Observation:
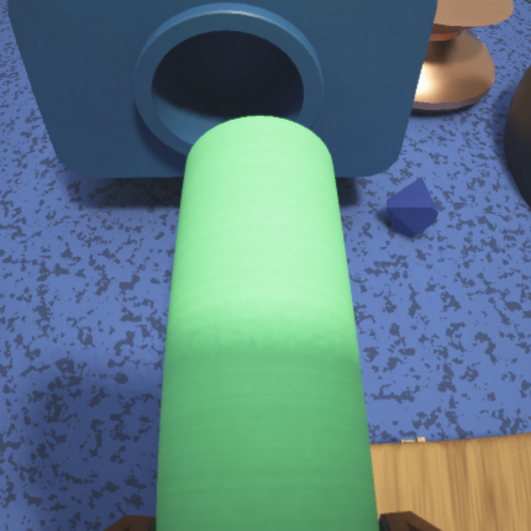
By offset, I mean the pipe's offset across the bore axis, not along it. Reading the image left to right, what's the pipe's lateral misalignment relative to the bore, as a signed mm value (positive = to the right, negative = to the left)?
+7.9 mm
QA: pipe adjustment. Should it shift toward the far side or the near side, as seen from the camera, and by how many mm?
Near side, 2.3 mm
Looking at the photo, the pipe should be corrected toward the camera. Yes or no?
Yes
